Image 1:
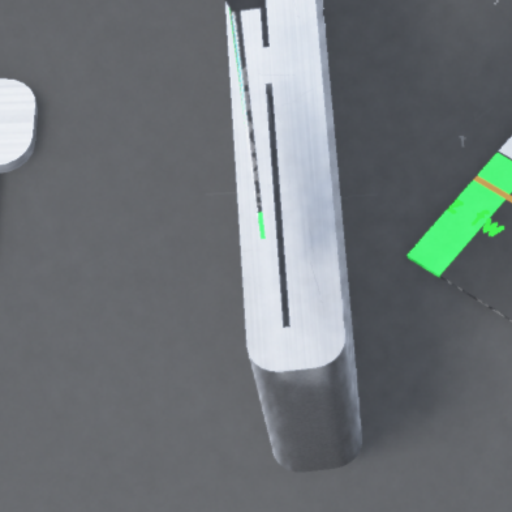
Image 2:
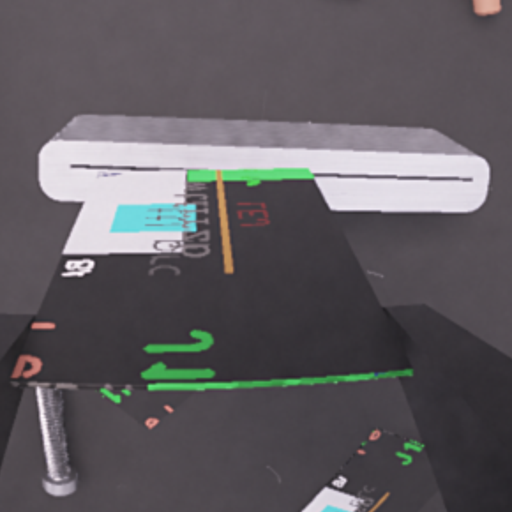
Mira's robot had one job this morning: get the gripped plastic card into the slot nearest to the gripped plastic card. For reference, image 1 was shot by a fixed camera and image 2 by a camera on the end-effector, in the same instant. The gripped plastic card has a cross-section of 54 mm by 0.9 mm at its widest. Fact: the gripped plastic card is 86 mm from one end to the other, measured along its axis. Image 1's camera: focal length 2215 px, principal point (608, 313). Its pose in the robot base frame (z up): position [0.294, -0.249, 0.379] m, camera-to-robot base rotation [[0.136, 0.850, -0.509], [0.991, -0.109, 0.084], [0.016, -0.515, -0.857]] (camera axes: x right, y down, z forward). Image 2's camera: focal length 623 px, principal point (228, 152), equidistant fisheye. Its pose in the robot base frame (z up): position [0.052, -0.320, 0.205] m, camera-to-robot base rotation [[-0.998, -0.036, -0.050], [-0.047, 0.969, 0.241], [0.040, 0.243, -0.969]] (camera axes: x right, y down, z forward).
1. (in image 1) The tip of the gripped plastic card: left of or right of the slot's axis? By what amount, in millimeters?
left, 2.5 mm
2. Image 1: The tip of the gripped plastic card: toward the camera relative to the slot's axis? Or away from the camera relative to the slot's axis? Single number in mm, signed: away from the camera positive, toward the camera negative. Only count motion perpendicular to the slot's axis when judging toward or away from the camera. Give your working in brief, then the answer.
Image 1: tip at (246, 117), slot at (277, 201)
Image 2: tip at (203, 171), slot at (166, 169)
Let g be the gap along the axis, d the offset away from image 1's camera, and s the offset to the right in image 1
s ≈ -2.5 mm
In image 1 it looks 15.9 mm out along the axis: 0.57 g + 0.82 d = 15.9
In image 2 it looks 9.3 mm across the axis (right is positive): 0.96 d + 0.28 s = 9.3
Solving: g = 12.9 mm, d = 10.4 mm
=> 10.4
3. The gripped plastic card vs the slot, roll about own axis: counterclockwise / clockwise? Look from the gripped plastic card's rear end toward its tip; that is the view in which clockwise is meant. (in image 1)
counterclockwise
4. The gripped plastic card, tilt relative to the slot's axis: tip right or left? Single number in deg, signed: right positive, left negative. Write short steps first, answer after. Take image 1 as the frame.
Tip at (246, 117)
20 mm back along its center line: (238, 47)
If it were straight, that would be at (231, 49)
The difference has a component of 6.6 px right
At about 5.81 px/mm, that's 6.6 / 5.81 = 1.1 mm
Its rear end leans asin(1.1 / 20) = 3° that way, so its tip points left
=> -3
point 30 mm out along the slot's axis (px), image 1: (257, 103)
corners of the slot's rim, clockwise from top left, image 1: (265, 87), (272, 87), (289, 322), (282, 322)
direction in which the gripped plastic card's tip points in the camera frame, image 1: [-0.07, 0.53, 0.84]
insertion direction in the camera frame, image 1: [-0.02, 0.52, 0.86]
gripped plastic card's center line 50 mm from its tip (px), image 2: (207, 261)
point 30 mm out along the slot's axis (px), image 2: (159, 204)
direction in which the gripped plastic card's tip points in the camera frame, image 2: [-0.05, -0.30, 0.95]
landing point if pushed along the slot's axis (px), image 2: (203, 158)
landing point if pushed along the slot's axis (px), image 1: (254, 158)
